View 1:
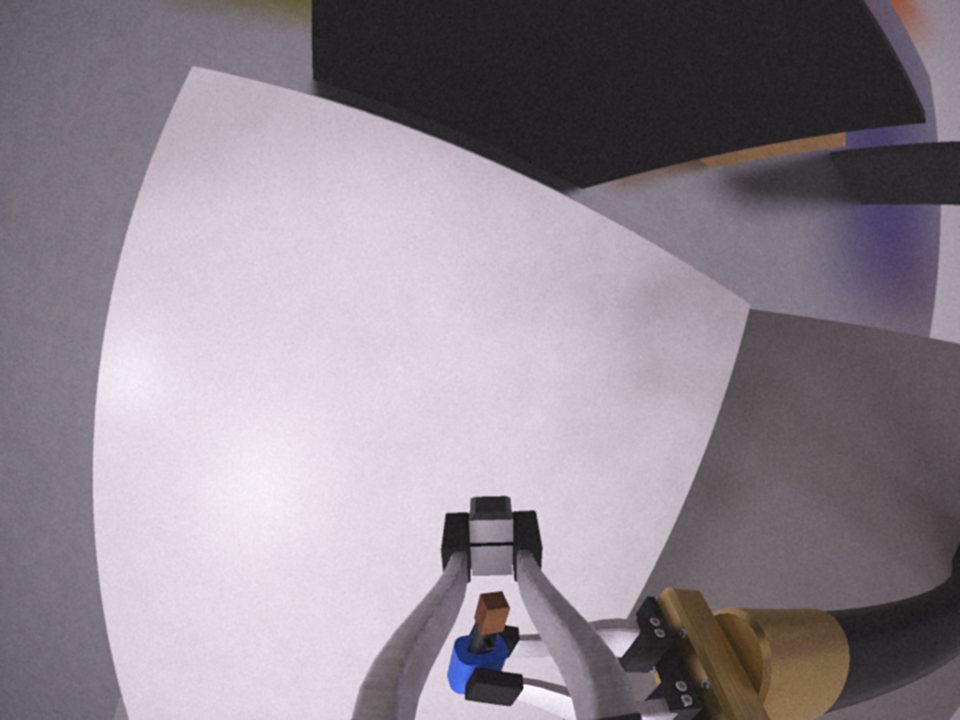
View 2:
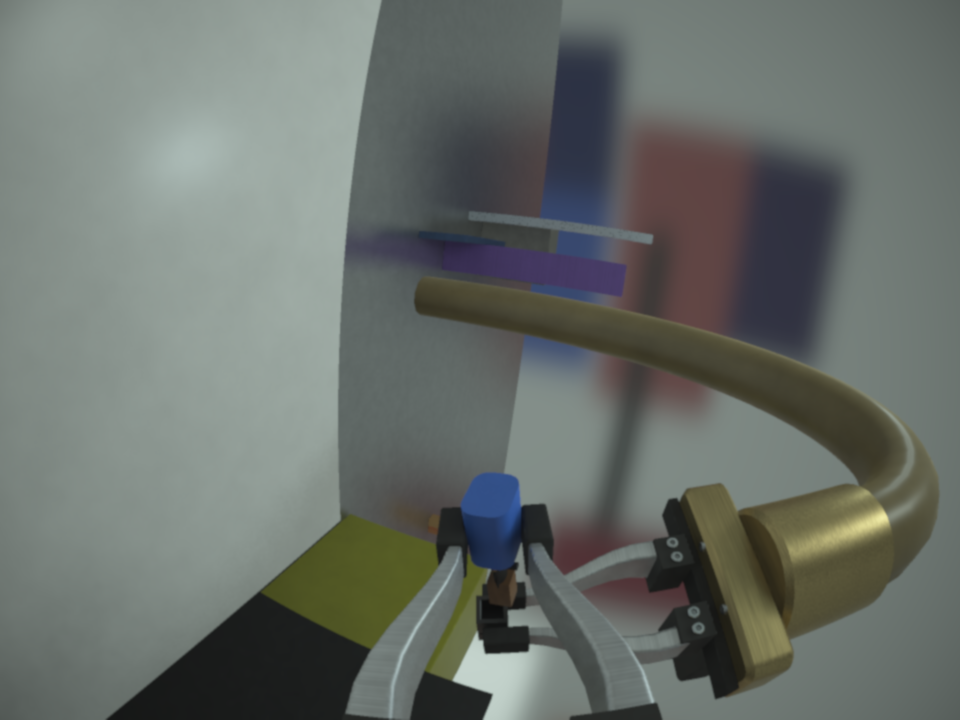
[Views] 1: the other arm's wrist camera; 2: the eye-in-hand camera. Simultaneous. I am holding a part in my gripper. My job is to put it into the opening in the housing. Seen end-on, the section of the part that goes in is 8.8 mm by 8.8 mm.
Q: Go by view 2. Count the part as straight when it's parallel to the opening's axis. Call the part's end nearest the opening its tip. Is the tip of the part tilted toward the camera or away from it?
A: toward
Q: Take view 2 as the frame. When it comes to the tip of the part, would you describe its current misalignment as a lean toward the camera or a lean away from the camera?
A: Toward
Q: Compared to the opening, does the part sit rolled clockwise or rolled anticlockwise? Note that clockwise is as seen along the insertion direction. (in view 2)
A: clockwise
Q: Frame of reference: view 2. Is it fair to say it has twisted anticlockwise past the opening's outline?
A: No
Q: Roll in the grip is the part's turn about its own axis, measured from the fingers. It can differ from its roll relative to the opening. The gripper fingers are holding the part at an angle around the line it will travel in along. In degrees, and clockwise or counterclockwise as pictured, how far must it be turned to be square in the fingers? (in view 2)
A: 18.1 degrees, counterclockwise
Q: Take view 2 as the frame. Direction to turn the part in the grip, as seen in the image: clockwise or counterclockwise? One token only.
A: counterclockwise
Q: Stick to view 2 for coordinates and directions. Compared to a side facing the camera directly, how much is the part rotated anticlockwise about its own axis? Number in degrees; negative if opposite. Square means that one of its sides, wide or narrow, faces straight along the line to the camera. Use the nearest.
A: -21.7
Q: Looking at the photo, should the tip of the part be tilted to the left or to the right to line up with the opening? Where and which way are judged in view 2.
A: To the left.
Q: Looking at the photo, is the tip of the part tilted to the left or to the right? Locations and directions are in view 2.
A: To the right.
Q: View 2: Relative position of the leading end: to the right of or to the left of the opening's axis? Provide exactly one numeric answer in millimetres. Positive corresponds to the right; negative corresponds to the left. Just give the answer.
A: 5.0
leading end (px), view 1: (495, 600)
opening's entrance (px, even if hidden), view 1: (492, 563)
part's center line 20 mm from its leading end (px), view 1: (486, 632)
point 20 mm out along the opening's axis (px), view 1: (492, 602)
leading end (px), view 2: (503, 597)
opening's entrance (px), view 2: (491, 608)
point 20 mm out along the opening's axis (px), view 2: (490, 589)
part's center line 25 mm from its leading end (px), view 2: (498, 558)
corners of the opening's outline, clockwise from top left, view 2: (480, 599), (502, 598), (503, 618), (481, 618)
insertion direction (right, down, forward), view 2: [0.04, 0.82, 0.57]
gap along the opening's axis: 14.0 mm
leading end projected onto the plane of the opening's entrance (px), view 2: (503, 610)
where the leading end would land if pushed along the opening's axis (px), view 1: (494, 572)
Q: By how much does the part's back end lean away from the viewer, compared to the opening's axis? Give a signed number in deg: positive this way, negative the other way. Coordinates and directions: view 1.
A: 3.6
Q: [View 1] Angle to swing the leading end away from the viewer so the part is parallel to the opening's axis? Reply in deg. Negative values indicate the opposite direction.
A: 3.6
